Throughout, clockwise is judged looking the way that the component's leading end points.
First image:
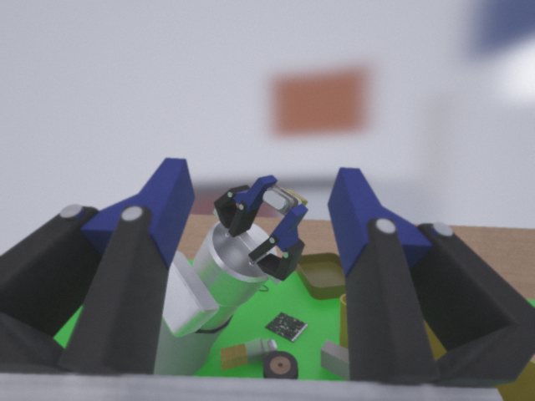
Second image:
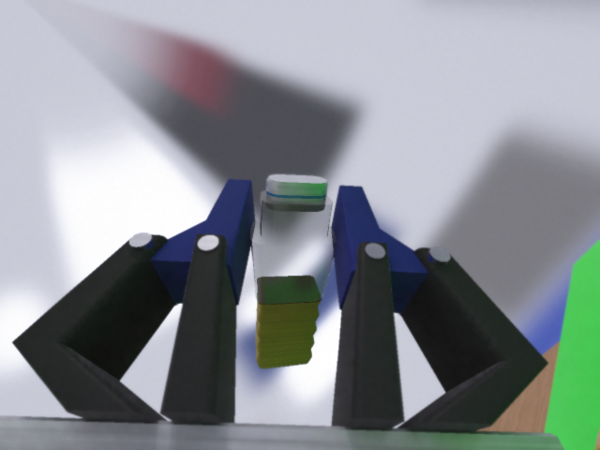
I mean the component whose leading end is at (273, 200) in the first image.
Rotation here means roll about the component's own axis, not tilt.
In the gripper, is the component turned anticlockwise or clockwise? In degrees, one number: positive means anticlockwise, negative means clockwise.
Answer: -10.2

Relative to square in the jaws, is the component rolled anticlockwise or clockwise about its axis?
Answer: clockwise
